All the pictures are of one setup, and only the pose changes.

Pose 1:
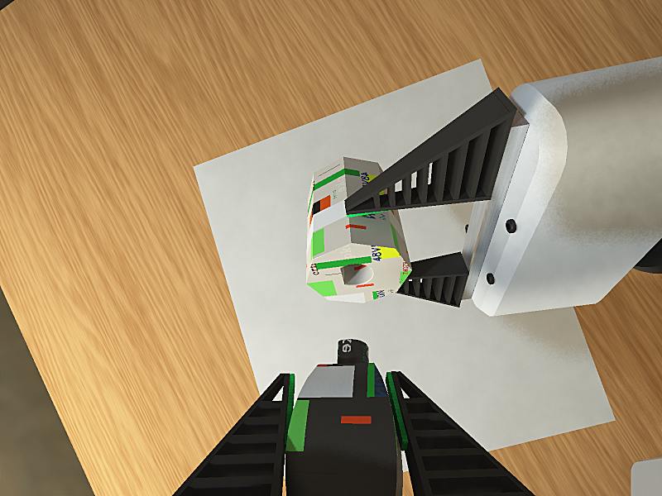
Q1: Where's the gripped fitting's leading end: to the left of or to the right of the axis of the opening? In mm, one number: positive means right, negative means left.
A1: -4

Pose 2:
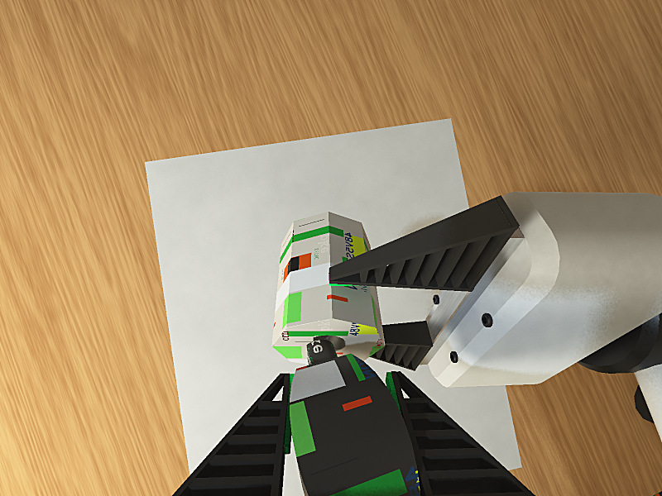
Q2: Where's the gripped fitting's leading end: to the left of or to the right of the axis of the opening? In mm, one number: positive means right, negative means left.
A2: -4

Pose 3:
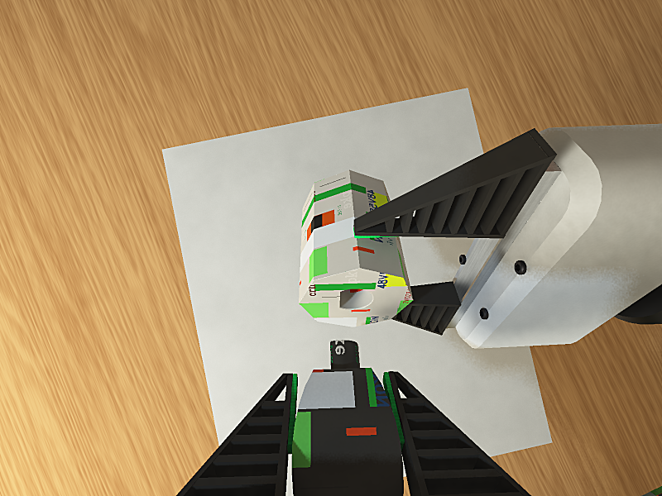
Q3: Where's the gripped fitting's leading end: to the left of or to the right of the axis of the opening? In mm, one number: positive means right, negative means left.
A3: -6

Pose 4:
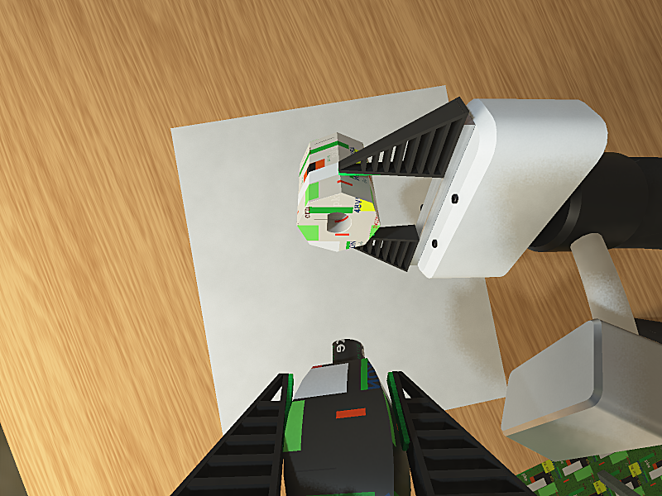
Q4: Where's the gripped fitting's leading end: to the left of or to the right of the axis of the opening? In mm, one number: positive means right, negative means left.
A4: 1

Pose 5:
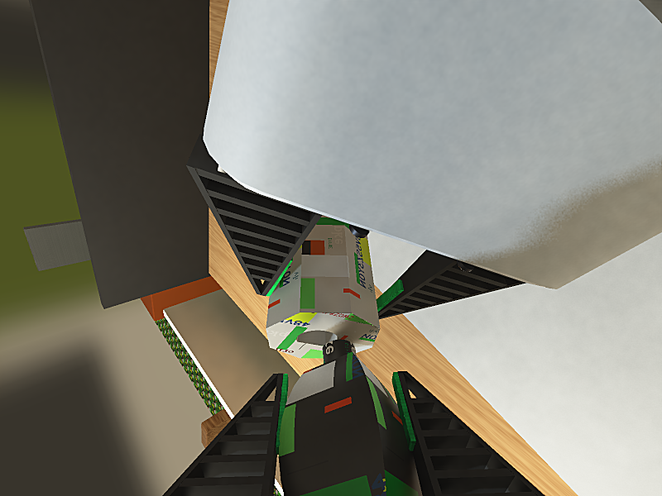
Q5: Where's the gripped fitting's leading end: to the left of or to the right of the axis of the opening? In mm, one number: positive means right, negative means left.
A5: 8

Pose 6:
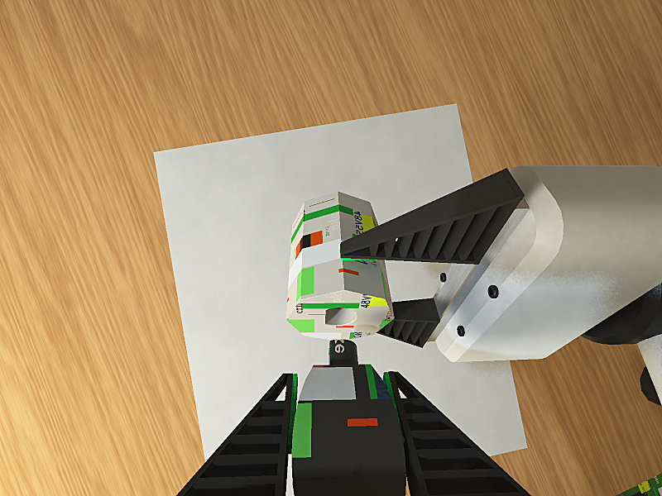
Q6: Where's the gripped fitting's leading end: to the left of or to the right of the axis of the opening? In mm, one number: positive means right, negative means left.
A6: 0
